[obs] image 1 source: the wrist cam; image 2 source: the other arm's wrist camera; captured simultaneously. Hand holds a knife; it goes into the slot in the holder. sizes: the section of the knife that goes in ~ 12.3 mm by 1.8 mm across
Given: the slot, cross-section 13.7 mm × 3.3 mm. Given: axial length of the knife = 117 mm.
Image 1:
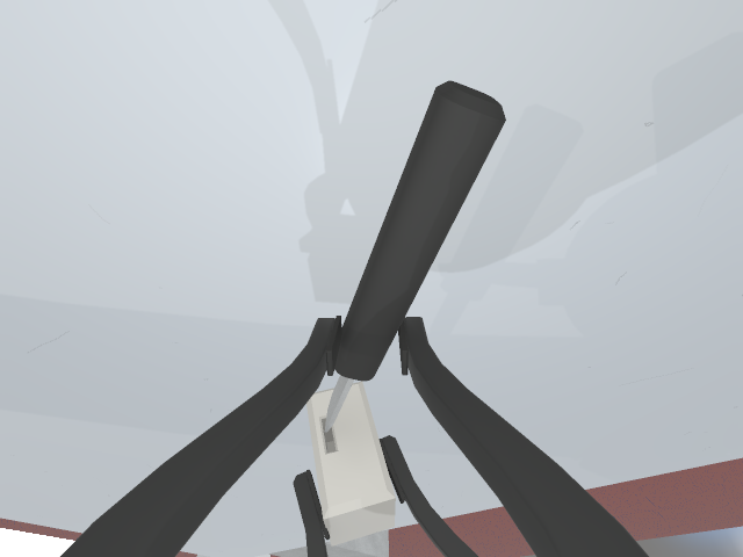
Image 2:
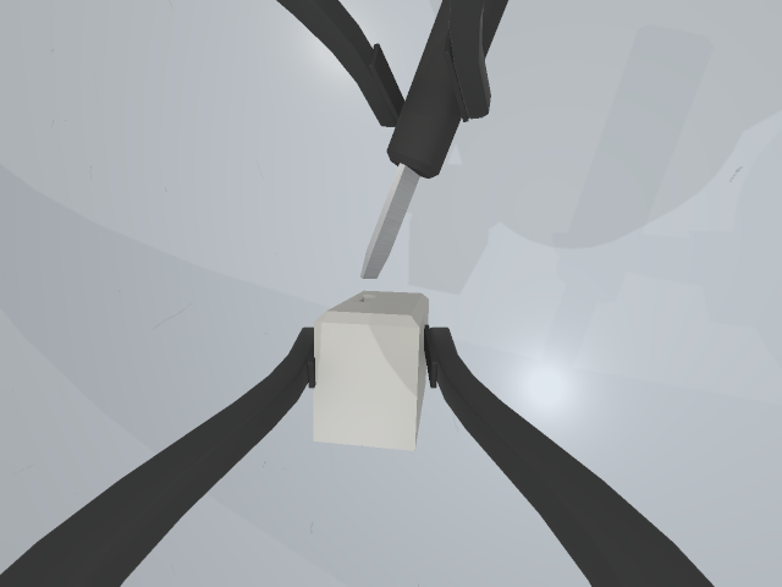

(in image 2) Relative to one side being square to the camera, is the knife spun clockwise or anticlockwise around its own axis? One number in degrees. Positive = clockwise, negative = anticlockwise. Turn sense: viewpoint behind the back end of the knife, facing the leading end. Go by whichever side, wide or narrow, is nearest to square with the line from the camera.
25
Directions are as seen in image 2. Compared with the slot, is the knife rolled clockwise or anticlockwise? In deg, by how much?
clockwise, 16°
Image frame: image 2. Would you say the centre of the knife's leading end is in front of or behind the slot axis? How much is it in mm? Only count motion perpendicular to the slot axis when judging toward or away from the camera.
behind, 1.7 mm
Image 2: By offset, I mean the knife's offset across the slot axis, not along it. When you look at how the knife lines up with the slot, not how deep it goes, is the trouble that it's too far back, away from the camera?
Yes
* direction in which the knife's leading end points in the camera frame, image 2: [-0.37, 0.91, 0.18]
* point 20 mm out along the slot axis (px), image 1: (322, 404)
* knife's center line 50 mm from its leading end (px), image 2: (432, 112)
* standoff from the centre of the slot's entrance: 5.8 mm
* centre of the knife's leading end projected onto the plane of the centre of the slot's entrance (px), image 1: (328, 428)
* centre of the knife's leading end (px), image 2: (368, 278)
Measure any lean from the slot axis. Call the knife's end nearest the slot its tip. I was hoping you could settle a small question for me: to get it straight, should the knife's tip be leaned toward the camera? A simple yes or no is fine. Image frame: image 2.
Yes
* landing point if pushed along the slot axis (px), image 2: (368, 297)
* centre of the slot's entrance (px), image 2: (365, 298)
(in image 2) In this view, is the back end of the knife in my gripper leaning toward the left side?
No
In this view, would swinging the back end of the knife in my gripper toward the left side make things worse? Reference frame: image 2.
No
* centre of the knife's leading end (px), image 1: (327, 420)
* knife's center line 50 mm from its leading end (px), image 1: (369, 327)
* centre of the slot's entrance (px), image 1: (328, 433)
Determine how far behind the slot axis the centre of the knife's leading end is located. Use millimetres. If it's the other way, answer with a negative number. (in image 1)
1.9
